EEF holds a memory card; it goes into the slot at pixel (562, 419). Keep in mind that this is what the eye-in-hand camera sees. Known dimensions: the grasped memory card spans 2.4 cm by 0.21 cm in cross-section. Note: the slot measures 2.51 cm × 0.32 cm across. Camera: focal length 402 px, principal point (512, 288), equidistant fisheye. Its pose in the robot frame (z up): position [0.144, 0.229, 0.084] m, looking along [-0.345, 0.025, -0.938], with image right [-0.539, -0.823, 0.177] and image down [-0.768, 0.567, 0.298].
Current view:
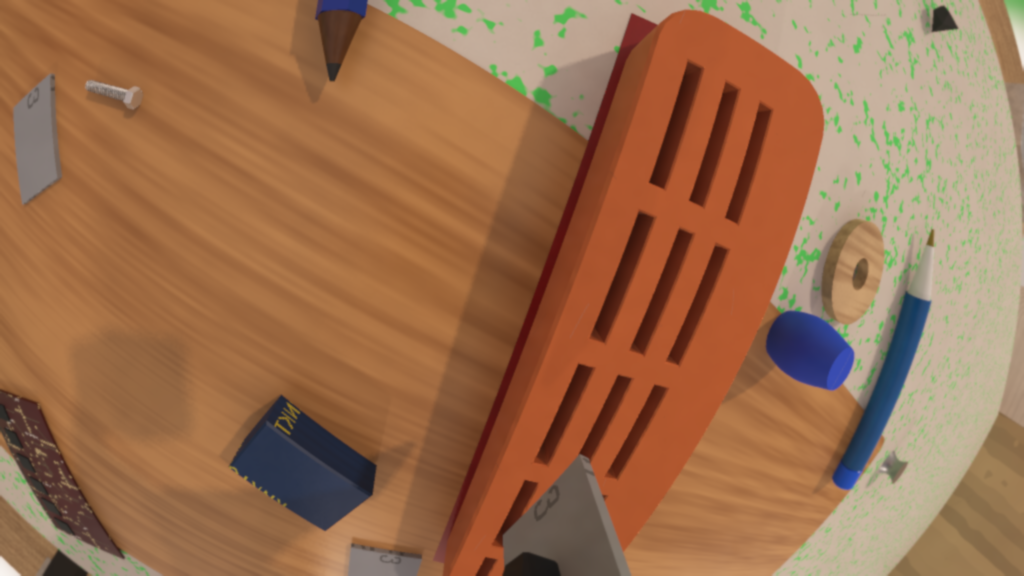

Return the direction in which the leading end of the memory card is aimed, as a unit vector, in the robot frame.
[-0.17, -0.05, -0.98]

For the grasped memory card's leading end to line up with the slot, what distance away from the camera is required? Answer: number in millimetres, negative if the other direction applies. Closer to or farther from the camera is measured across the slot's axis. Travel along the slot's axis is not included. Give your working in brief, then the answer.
Leading end at (543, 499), slot at (562, 419)
Gap along the axis ≈ 13.2 mm
Pushed straight in, it lands at (538, 457)
Its miss has a component of 32.9 px away from the camera
Scale that way ≈ 3.79 px/mm
Offset = 32.9 / 3.79 = 8.7 mm
=> -8.7

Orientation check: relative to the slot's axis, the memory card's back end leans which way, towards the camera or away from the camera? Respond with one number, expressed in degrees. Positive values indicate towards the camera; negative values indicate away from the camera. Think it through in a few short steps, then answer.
If it were straight, the memory card would be seen about 45° from end-on
It's seen about 42° from end-on
Its back end leans 45 - 42 = 3° towards the camera, so its leading end points away from the camera
=> 3

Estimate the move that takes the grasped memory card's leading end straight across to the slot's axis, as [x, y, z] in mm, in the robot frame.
[5.6, -9.1, 0.2]

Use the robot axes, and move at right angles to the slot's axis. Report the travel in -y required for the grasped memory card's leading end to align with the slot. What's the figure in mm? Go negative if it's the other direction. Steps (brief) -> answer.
Move right ≈ 6.3 mm, along [-0.38, -0.91, 0.14]
Move away from the camera ≈ -8.7 mm, along [-0.92, 0.39, 0.08]
y: 6.3 × -0.91 + -8.7 × 0.39 = -9.1 mm
=> 9.1

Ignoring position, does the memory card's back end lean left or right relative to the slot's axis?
Right

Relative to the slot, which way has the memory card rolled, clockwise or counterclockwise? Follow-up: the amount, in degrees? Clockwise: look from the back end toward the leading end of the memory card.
Clockwise, 16°

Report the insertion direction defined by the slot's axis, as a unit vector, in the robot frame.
[-0.13, -0.10, -0.99]
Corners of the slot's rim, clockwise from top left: (578, 364), (593, 368), (547, 466), (533, 463)
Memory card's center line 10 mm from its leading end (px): (549, 537)
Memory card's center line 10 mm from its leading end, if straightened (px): (548, 539)
